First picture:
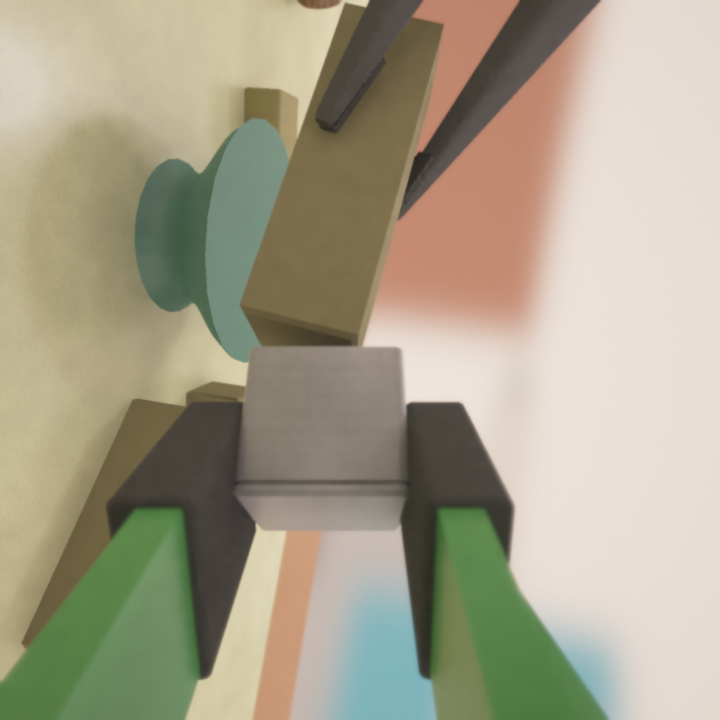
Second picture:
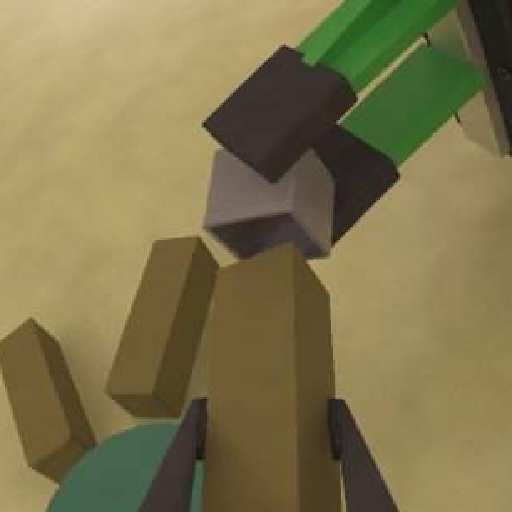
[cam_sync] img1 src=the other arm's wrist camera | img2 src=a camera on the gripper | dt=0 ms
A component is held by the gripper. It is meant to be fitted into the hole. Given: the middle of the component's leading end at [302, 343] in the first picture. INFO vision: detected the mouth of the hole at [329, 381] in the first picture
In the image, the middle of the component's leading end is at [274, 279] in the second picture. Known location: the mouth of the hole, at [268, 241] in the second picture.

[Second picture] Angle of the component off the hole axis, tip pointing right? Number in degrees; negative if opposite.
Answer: -4
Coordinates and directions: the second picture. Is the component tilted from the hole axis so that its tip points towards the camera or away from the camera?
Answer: Away
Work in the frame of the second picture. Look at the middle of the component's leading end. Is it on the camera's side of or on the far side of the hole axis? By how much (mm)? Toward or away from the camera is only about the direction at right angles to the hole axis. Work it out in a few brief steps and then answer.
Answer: The second picture: tip at [274, 279], hole at [268, 241]
The first picture: tip at [302, 343], hole at [329, 381]
Let g be the gap along the axis, d the offset away from the second picture's camera, and s the offset to the right in the second picture
s ≈ 2.5 mm
In the second picture it looks 9.5 mm out along the axis: 0.88 g + 0.47 d = 9.5
In the first picture it looks -5.5 mm across the axis (right is positive): -0.84 d - 0.54 s = -5.5
Solving: g = 8.2 mm, d = 4.9 mm
Answer: 4.9 mm to the far side
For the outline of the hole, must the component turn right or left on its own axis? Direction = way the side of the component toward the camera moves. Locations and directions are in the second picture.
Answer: Right
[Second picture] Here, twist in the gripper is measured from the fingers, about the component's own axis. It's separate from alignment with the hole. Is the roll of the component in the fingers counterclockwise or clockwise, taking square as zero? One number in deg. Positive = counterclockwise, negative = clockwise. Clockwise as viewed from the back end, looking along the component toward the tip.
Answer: 28
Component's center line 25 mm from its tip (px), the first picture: [336, 230]
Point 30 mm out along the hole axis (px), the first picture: [333, 254]
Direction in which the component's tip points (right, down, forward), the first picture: [-0.25, 0.93, -0.27]
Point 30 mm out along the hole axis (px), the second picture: [256, 351]
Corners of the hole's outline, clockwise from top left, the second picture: [207, 227], [289, 213], [325, 255], [249, 265]
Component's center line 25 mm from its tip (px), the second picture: [273, 355]
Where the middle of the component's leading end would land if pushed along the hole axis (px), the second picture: [276, 251]
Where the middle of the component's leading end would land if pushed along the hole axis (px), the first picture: [300, 382]
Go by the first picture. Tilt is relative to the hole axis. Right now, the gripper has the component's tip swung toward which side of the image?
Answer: Left
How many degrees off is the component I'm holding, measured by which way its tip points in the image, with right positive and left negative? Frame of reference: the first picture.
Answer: -13°
